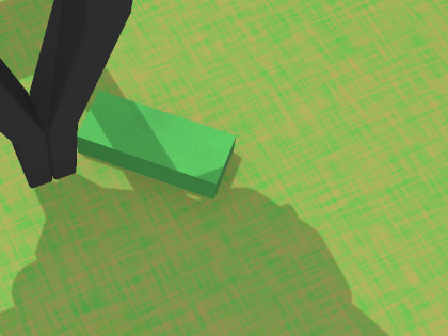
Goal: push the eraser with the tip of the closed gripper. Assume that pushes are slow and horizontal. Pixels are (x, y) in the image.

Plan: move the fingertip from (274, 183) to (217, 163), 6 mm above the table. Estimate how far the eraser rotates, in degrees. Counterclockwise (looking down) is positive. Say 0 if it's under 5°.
0
